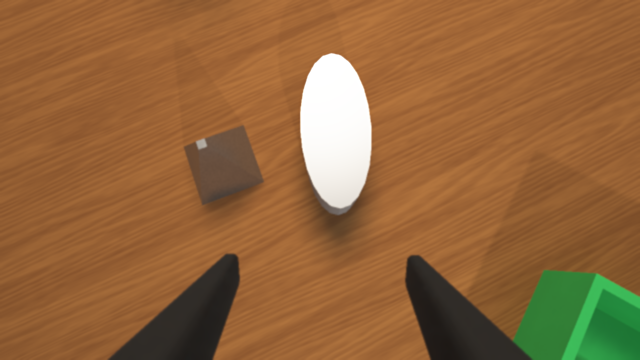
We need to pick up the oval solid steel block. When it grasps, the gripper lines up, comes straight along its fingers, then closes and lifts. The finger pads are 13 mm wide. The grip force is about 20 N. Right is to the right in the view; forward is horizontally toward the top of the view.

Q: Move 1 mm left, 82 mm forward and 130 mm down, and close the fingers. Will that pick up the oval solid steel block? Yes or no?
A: No
